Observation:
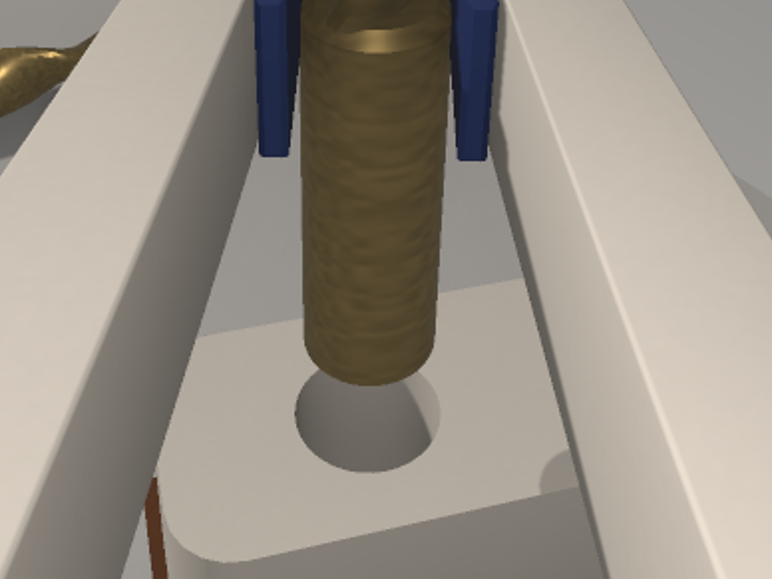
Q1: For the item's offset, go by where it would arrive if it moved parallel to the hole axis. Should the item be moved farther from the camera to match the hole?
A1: Yes
